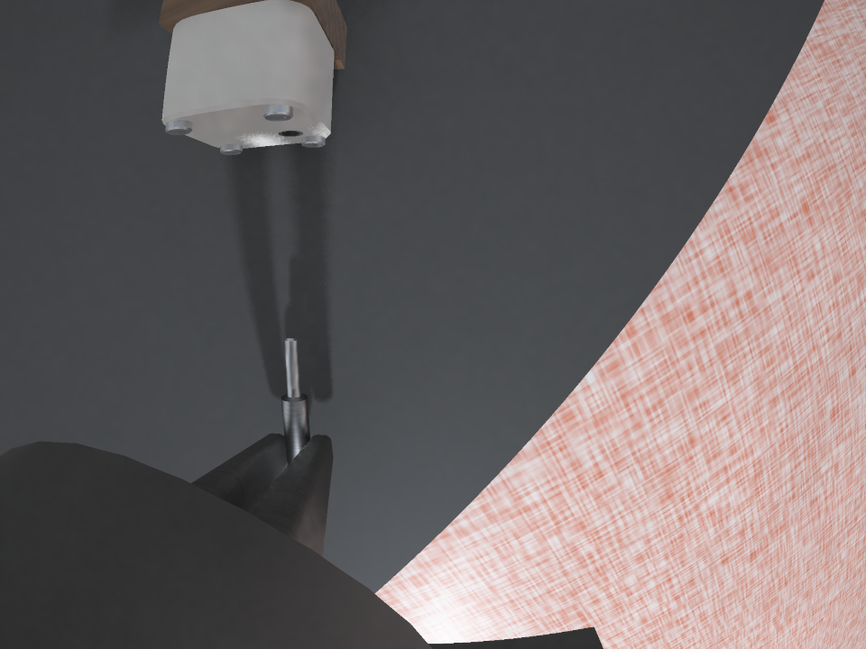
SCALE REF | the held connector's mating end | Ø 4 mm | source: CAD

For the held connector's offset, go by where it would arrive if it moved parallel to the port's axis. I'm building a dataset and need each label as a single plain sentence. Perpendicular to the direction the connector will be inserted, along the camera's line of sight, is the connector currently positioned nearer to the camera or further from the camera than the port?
It is positioned further from the camera.

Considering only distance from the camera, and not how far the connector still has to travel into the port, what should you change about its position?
Move it closer to the camera
